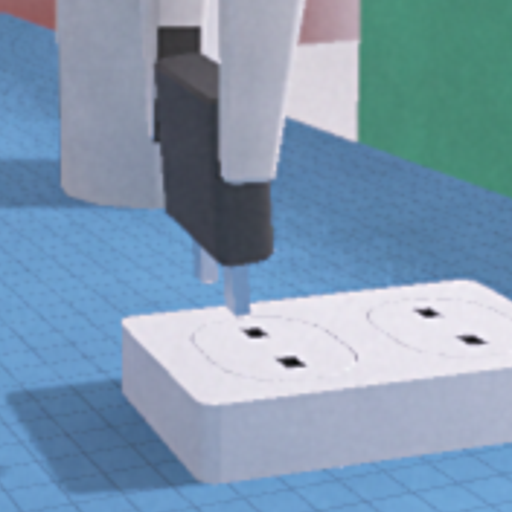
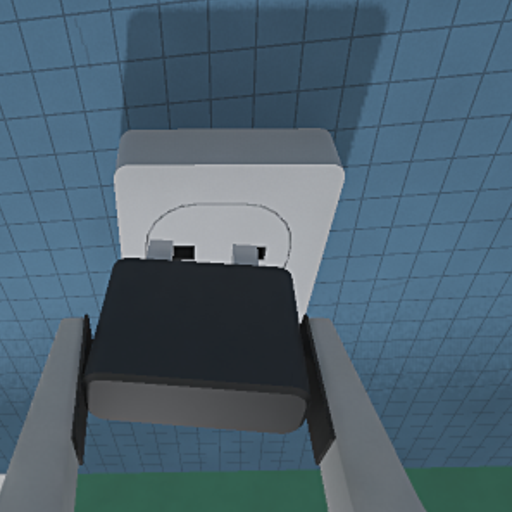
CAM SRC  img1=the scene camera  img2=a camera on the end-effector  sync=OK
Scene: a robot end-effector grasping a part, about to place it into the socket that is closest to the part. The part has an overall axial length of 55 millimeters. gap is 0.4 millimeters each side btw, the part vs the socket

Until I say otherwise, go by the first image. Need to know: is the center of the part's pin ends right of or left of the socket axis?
left
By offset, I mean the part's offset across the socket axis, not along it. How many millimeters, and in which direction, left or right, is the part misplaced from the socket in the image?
12.2 mm, left
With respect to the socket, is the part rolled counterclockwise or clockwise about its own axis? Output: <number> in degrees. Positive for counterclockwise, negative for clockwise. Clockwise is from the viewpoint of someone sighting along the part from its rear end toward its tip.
-1.5
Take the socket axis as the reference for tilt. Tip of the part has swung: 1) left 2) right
2
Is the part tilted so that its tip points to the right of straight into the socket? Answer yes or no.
yes
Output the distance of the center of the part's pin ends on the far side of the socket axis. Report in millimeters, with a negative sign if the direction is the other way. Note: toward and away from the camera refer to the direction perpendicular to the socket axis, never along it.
-11.3
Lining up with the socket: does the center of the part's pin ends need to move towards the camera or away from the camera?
away
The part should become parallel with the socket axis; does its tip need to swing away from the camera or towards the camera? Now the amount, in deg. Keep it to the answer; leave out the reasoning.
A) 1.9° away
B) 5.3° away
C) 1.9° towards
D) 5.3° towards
D
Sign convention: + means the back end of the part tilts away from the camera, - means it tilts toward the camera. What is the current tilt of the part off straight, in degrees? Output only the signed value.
-5.3
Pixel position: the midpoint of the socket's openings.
(272, 346)
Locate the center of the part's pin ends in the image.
(221, 295)
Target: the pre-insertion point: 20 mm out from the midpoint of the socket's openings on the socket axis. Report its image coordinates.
(273, 269)
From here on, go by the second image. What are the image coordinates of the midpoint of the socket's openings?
(217, 253)
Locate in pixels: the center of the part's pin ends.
(202, 247)
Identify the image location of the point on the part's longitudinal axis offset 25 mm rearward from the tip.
(199, 307)
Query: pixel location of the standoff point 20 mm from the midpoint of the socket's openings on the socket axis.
(220, 298)
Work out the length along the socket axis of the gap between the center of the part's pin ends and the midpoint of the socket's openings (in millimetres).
16.9
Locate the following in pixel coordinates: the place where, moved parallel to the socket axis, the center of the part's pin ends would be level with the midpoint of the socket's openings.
(201, 210)
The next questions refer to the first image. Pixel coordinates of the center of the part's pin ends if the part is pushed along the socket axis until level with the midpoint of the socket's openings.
(221, 361)
